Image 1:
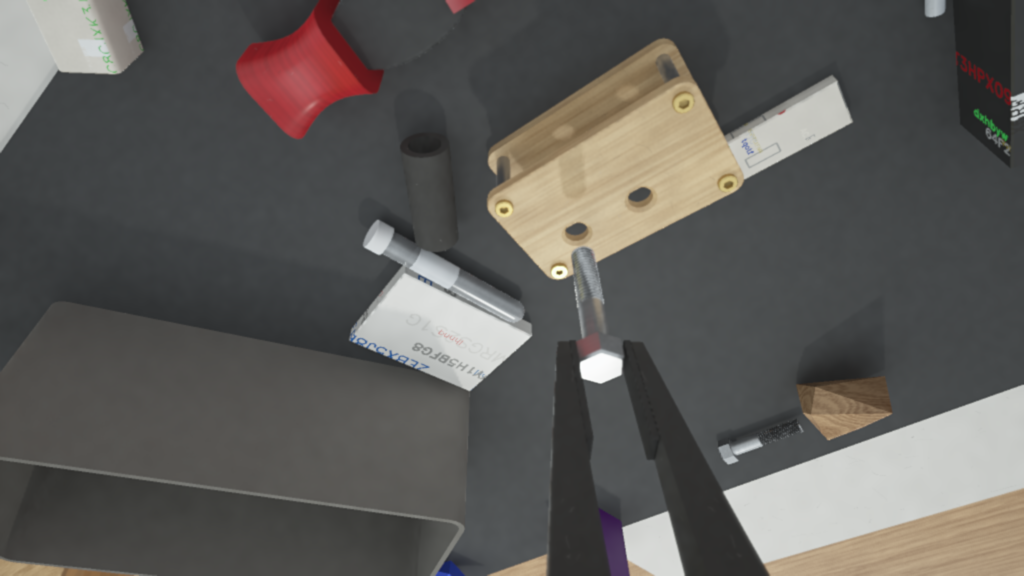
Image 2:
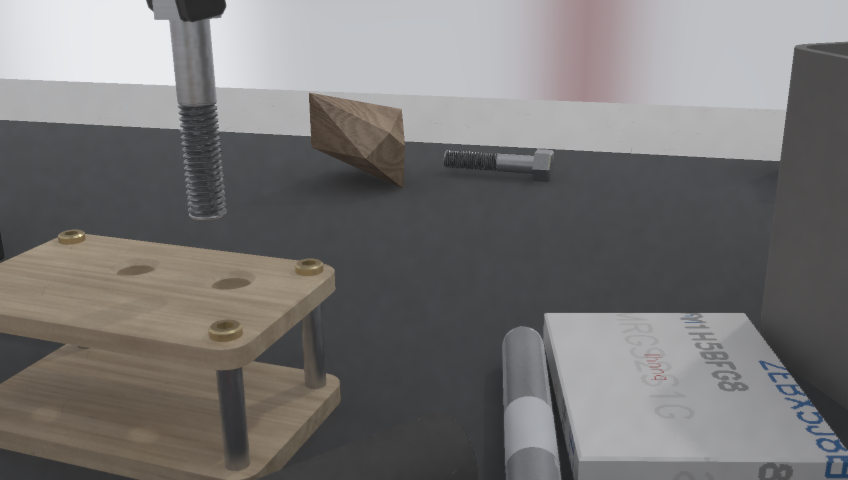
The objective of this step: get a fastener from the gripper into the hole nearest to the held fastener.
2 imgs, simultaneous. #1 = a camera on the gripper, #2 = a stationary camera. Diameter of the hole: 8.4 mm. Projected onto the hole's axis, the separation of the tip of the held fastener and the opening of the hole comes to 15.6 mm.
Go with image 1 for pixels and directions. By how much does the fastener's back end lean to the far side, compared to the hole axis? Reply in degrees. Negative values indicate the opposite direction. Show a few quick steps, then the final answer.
Tip at (582, 254)
30 mm back along its center line: (593, 321)
If it were straight, that would be at (593, 321)
The difference has a component of 0.0 px to the far side
At about 2.32 px/mm, that's 0.0 / 2.32 = 0.0 mm
Its back end leans asin(0.0 / 30) = 0° that way
=> 0
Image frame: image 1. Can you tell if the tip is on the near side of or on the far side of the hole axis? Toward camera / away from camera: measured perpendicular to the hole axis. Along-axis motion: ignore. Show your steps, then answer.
Image 1: tip at (582, 254), hole at (577, 234)
Image 2: tip at (207, 214), hole at (230, 279)
Let g be the gap along the axis, d the offset away from image 1's camera, and s the offset to the right in image 1
s ≈ 0.8 mm
In image 1 it looks 7.0 mm out along the axis: 0.63 g + 0.78 d = 7.0
In image 2 it looks 14.0 mm out along the axis: 0.93 g + 0.2 d + 0.31 s = 14.0
Solving: g = 15.6 mm, d = -3.6 mm
=> Near side
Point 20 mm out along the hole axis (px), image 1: (583, 272)
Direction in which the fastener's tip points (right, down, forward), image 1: [-0.01, -0.69, 0.73]
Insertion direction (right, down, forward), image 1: [-0.01, -0.69, 0.73]
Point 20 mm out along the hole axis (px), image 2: (223, 191)
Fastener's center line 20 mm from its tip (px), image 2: (199, 120)
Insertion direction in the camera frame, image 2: [0.01, 0.94, 0.33]
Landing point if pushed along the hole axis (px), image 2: (214, 283)
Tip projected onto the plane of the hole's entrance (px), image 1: (577, 225)
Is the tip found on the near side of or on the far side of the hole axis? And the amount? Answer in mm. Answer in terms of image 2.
Near side, 1.3 mm
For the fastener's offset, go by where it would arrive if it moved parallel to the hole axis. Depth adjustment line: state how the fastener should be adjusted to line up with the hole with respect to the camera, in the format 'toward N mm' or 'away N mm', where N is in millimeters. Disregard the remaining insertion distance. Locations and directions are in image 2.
away 1.3 mm
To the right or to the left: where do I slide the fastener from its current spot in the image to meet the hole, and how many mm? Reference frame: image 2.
To the right, 3.5 mm
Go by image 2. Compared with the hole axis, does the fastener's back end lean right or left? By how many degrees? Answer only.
0°
